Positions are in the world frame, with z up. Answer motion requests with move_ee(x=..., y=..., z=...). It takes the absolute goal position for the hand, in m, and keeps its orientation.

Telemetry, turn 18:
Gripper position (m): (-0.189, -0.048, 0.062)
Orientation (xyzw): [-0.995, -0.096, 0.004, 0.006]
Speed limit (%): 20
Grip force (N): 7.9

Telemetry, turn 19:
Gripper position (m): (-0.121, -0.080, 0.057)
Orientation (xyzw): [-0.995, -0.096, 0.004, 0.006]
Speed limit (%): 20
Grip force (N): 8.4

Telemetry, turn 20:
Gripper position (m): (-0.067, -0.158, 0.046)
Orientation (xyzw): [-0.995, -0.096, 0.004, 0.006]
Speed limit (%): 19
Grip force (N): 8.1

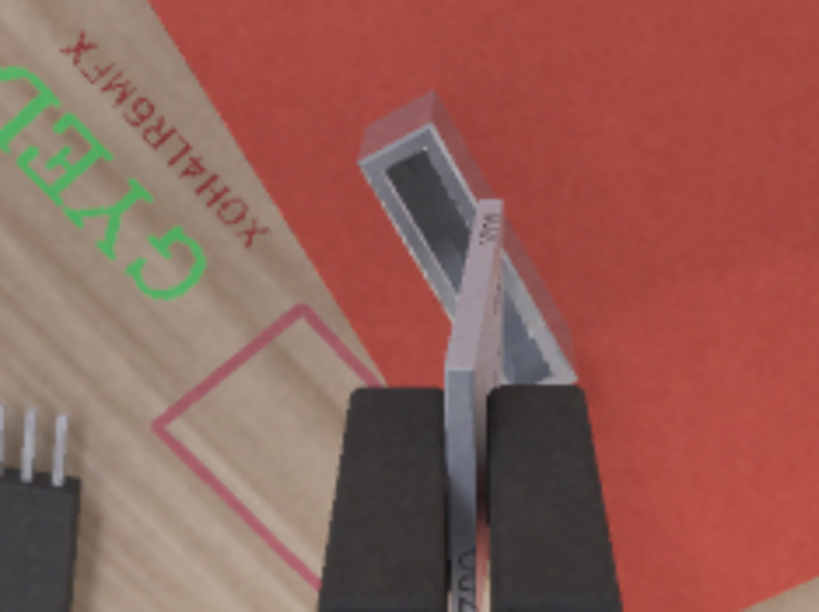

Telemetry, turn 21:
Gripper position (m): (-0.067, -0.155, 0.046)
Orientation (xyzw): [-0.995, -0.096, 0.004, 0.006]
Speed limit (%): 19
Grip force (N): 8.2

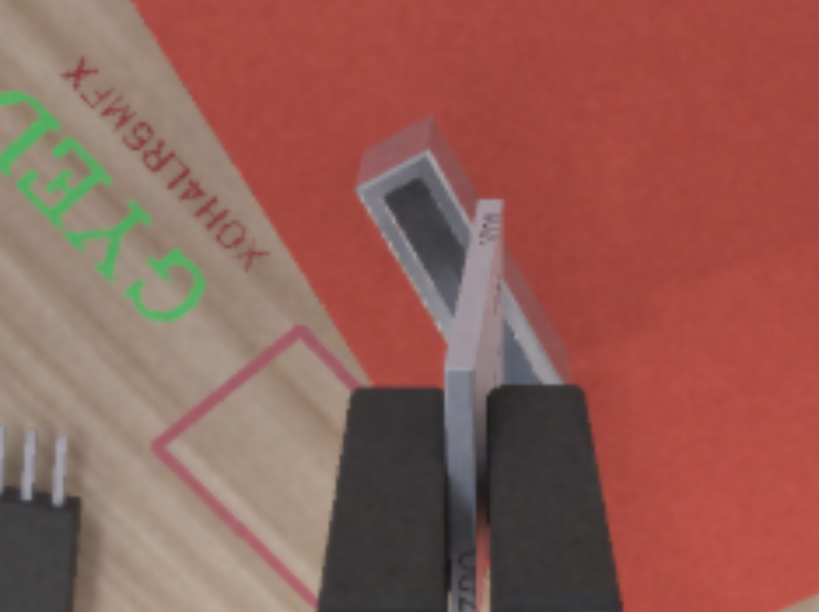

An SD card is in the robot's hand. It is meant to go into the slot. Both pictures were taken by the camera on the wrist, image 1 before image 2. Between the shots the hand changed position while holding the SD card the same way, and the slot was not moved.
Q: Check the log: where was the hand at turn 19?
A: (-0.121, -0.080, 0.057)

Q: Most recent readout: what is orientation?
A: [-0.995, -0.096, 0.004, 0.006]
